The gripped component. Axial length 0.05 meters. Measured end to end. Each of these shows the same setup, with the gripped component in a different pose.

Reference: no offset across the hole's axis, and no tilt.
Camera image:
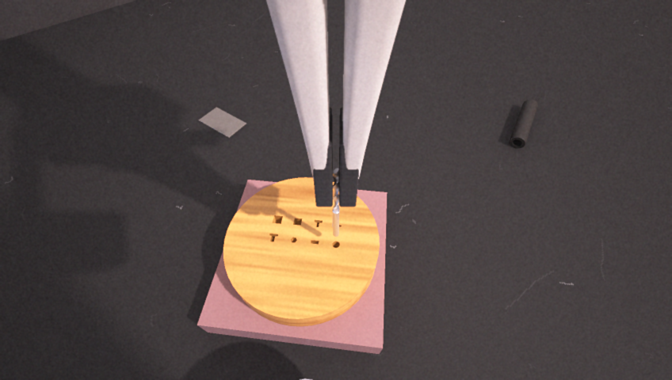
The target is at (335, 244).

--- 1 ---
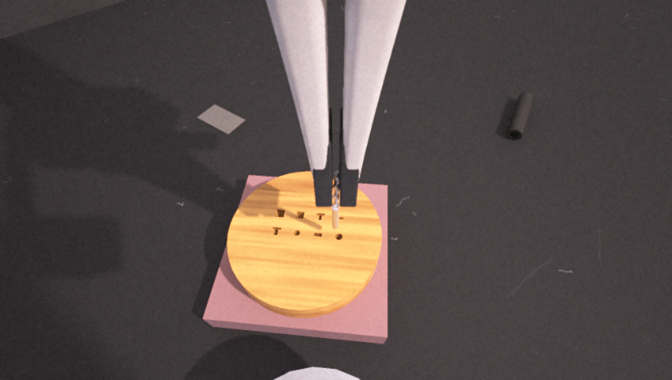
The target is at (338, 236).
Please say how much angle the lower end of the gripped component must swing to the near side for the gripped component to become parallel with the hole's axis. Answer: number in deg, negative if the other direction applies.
6.0

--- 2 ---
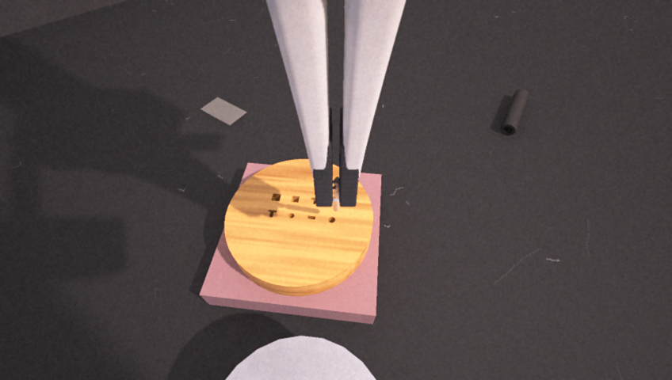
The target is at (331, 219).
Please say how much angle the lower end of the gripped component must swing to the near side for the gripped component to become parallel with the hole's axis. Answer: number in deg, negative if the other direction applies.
20.6

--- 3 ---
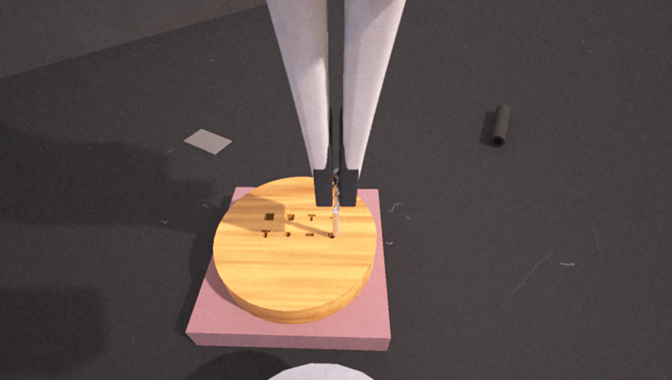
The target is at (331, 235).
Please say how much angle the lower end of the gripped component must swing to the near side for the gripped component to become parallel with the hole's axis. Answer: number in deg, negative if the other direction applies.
8.3

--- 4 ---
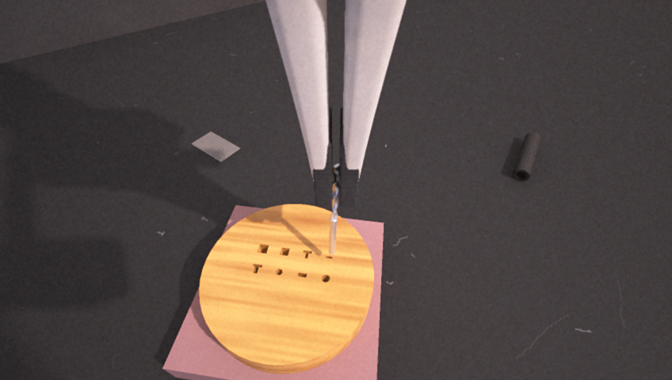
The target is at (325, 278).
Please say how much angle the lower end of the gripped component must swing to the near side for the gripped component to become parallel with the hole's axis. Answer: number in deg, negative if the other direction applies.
-10.0
